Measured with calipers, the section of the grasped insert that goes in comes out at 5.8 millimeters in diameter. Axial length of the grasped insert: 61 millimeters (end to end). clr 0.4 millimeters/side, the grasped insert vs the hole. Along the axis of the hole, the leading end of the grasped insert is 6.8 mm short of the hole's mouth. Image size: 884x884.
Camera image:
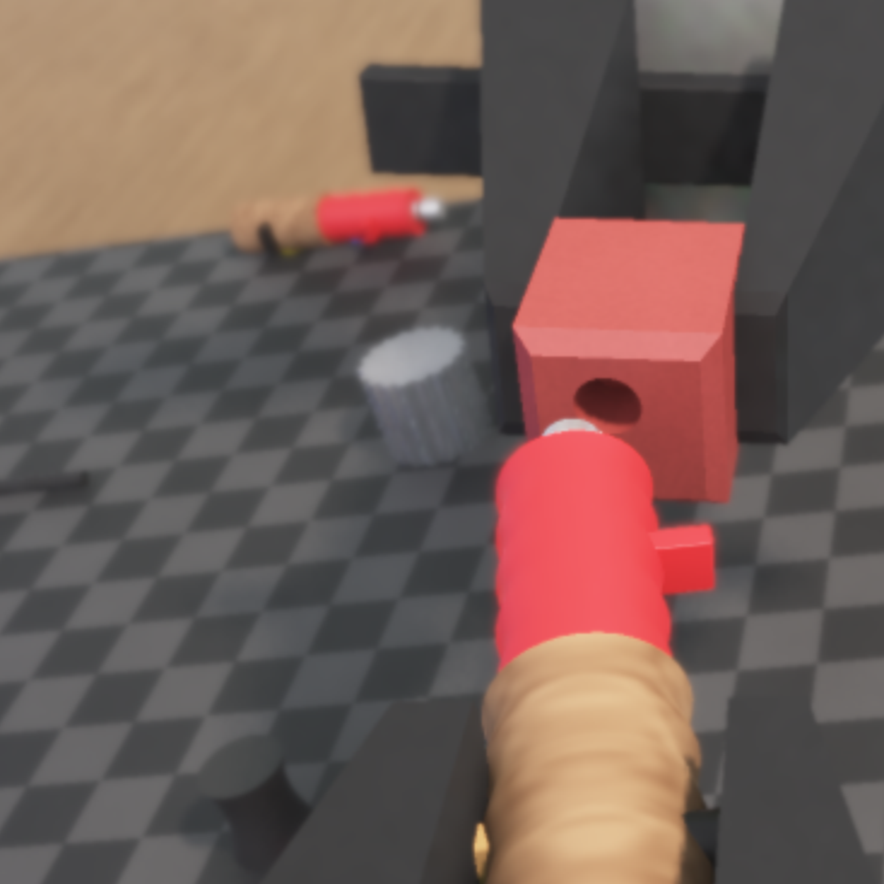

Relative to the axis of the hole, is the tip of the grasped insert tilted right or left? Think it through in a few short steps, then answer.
Tip at (571, 443)
30 mm back along its center line: (585, 669)
If it were straight, that would be at (500, 676)
The difference has a component of 80.1 px right
At about 13.14 px/mm, that's 80.1 / 13.14 = 6.1 mm
Its back end leans asin(6.1 / 30) = 12° that way, so its tip points left
Answer: Left
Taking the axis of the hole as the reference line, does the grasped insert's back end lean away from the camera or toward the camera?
Toward
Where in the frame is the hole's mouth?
(607, 406)
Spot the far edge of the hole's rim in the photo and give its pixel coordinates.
(599, 432)
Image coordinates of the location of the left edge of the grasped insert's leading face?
(540, 438)
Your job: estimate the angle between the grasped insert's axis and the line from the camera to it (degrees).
35°
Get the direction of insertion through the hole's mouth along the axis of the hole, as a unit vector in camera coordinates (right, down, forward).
[0.03, -0.56, 0.83]
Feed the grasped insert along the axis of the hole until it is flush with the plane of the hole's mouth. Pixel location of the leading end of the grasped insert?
(584, 400)
